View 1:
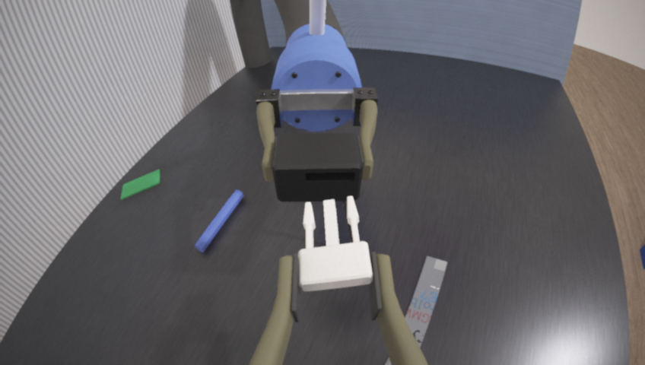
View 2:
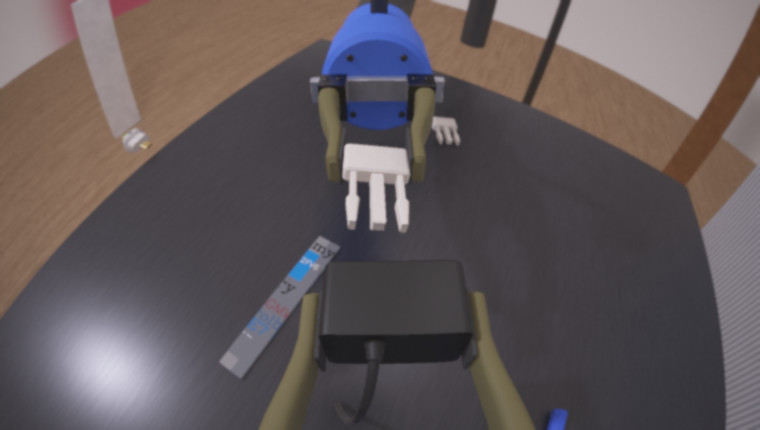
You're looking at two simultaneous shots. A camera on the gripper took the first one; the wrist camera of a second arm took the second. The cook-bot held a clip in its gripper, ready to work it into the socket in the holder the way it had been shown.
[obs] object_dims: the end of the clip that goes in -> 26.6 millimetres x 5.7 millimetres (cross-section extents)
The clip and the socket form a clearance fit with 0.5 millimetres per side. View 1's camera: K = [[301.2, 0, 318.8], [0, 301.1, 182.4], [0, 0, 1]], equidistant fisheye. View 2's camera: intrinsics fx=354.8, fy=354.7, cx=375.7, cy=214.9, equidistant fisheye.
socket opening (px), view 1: (330, 176)
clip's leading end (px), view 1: (329, 203)
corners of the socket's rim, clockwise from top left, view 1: (305, 173), (355, 172), (354, 180), (305, 181)
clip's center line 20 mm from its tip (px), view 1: (332, 234)
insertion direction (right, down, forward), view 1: [-0.01, -0.73, 0.69]
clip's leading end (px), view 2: (378, 226)
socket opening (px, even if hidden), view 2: (375, 270)
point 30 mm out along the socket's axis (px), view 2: (375, 210)
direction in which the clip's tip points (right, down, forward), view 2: [0.03, 0.78, -0.63]
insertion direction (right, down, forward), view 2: [0.00, 0.75, -0.66]
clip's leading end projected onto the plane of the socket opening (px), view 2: (378, 268)
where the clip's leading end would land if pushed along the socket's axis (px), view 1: (328, 175)
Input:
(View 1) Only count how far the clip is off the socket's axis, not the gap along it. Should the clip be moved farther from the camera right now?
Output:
Yes
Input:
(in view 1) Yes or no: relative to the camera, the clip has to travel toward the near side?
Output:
No
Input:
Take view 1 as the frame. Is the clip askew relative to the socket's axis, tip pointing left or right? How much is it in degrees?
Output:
1.6° left
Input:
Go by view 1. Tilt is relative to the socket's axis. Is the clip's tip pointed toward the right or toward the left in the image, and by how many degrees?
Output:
Toward the left, 1.6°
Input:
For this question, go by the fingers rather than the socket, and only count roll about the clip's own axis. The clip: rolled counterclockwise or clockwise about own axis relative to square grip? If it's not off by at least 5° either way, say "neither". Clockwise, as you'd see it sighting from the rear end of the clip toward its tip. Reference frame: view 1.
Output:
counterclockwise
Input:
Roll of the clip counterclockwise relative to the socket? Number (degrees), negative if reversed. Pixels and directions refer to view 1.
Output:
8.5
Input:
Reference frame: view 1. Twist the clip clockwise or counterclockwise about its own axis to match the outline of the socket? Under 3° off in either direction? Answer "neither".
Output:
clockwise
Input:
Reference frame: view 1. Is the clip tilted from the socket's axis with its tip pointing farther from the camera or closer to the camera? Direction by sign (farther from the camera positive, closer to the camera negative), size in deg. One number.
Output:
2.5
